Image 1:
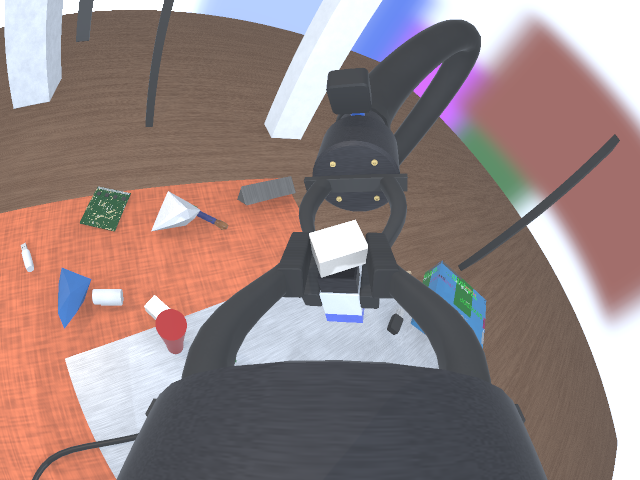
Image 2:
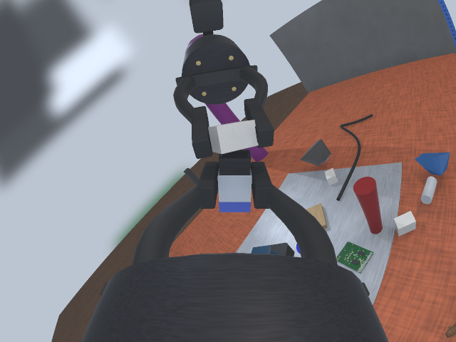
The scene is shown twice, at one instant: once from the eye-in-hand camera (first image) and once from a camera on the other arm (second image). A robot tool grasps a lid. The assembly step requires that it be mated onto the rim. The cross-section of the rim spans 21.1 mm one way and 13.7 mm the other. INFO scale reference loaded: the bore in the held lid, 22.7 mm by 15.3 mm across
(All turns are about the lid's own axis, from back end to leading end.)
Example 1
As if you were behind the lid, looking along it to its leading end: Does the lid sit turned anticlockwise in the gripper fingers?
Yes
